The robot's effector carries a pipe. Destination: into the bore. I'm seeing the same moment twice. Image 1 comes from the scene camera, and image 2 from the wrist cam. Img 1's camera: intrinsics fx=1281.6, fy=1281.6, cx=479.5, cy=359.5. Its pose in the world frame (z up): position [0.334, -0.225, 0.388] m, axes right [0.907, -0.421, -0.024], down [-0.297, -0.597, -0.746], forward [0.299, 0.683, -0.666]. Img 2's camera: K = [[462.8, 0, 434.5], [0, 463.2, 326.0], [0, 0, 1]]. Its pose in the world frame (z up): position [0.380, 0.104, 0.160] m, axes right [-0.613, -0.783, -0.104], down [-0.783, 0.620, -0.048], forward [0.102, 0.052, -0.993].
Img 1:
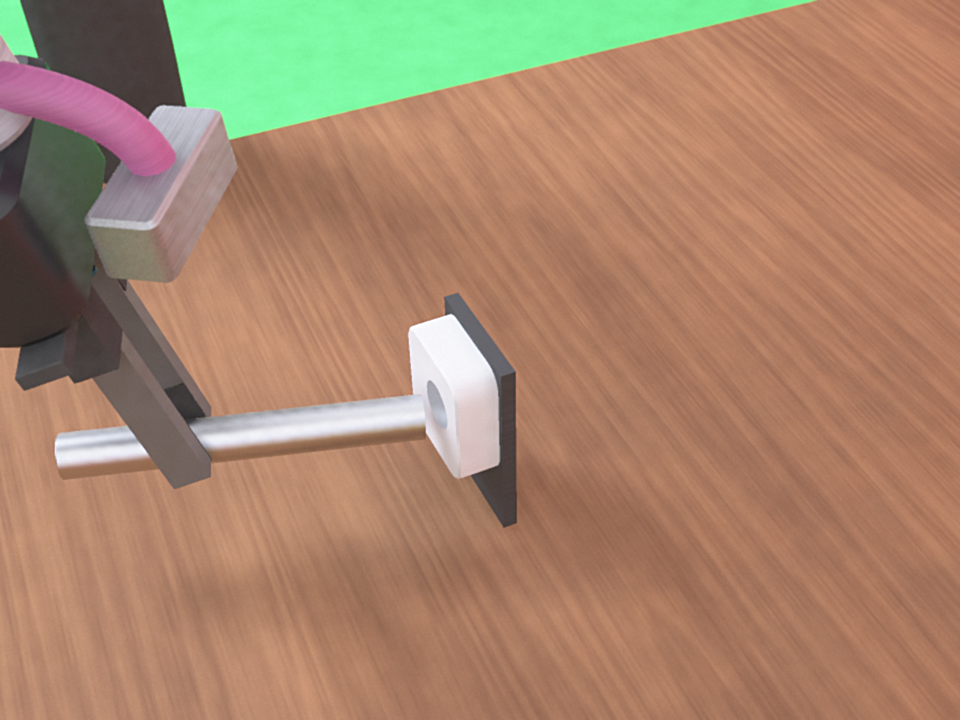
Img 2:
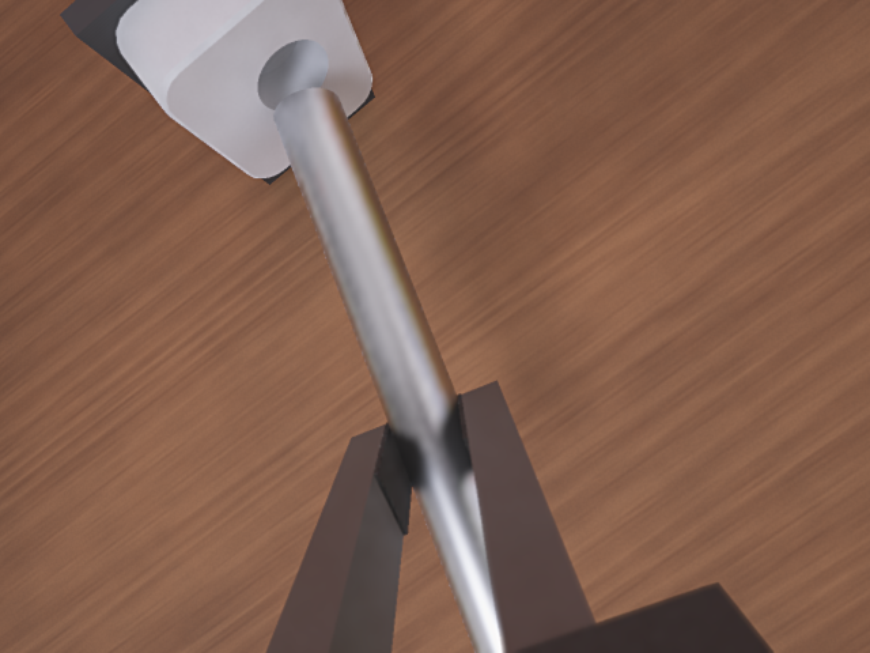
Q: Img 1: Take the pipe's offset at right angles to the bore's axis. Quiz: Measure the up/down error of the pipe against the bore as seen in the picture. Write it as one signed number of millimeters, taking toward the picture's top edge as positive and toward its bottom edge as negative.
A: -3 mm
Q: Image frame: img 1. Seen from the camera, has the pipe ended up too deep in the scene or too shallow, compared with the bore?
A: Too deep
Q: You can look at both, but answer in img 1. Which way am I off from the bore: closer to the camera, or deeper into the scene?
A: Deeper into the scene.
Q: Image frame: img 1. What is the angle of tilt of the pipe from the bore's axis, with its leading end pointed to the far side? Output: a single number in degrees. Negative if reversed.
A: -11
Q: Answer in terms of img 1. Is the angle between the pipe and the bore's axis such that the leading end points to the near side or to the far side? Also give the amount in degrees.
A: 11° to the near side
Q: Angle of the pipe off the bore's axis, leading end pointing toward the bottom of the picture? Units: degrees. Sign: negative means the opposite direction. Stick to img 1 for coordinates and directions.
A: 12
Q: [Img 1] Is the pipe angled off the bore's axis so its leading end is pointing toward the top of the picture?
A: No
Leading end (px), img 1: [423, 416]
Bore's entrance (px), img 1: [437, 404]
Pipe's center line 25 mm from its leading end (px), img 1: [357, 424]
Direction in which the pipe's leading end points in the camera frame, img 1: [0.99, -0.10, 0.11]
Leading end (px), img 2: [308, 112]
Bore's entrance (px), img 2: [294, 77]
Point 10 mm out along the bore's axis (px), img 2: [318, 108]
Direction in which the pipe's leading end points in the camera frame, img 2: [-0.37, -0.92, 0.10]
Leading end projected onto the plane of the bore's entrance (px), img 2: [296, 98]
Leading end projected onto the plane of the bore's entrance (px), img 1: [435, 412]
